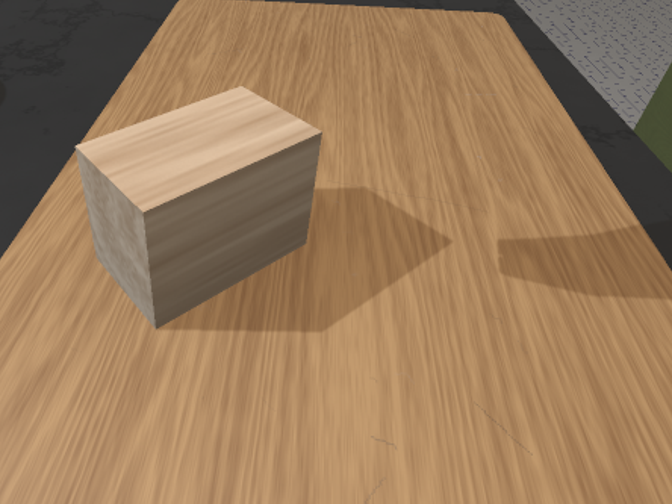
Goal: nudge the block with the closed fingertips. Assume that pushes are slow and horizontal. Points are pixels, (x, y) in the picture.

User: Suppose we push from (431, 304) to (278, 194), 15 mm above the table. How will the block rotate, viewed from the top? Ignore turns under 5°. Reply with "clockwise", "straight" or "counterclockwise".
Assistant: counterclockwise
